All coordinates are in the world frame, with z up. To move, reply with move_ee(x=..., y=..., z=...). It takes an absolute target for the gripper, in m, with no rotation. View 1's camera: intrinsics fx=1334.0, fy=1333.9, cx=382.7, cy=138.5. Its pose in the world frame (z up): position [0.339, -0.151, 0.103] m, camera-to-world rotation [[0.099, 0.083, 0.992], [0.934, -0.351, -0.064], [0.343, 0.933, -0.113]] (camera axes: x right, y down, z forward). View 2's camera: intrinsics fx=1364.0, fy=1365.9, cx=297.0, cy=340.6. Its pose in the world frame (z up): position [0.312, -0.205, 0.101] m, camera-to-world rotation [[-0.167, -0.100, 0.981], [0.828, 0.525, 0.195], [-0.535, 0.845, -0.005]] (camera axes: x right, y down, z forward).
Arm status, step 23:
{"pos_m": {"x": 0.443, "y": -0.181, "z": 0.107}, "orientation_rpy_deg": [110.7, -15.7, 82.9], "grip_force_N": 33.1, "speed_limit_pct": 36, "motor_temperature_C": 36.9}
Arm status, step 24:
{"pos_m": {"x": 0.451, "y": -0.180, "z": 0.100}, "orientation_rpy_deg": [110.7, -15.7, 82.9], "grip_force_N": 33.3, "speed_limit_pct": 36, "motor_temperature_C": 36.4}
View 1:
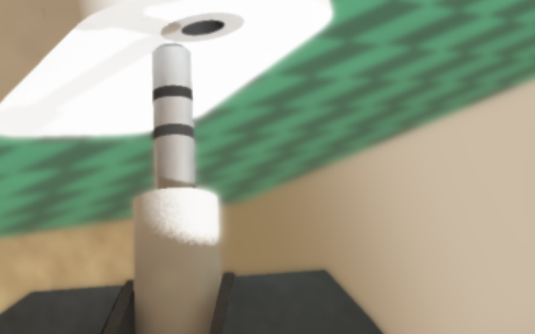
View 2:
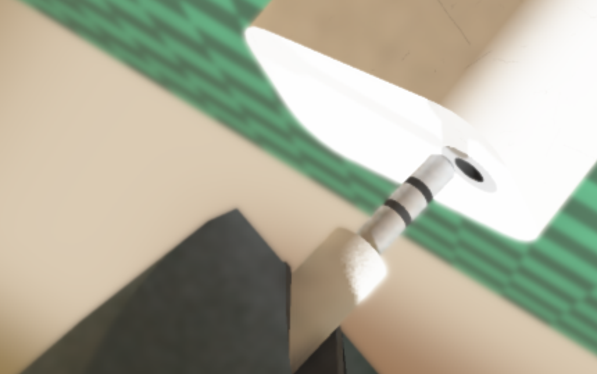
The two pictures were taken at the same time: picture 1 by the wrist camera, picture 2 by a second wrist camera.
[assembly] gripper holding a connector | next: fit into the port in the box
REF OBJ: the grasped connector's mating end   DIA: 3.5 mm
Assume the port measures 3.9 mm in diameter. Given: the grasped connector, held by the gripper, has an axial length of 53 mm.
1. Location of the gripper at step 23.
{"x": 0.443, "y": -0.181, "z": 0.107}

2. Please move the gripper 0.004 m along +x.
move_ee(x=0.455, y=-0.180, z=0.100)

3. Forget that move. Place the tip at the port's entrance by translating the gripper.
move_ee(x=0.453, y=-0.177, z=0.099)
